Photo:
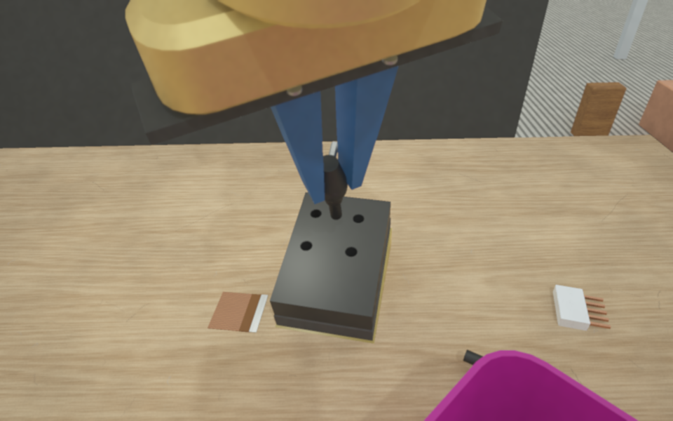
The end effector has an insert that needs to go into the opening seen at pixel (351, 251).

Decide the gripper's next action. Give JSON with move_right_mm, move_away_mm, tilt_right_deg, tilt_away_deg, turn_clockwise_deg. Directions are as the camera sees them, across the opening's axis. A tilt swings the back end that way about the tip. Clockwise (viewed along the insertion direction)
{"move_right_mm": 6.6, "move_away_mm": -7.5, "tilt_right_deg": 1, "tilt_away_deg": 13, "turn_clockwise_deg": 0}

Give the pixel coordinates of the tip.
(336, 215)

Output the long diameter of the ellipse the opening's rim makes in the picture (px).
12

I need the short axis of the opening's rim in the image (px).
10

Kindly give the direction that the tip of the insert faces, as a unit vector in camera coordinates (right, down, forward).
[0.07, 0.46, 0.89]

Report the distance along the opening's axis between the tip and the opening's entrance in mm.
24 mm

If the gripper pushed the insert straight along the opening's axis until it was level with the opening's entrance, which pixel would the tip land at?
(338, 241)
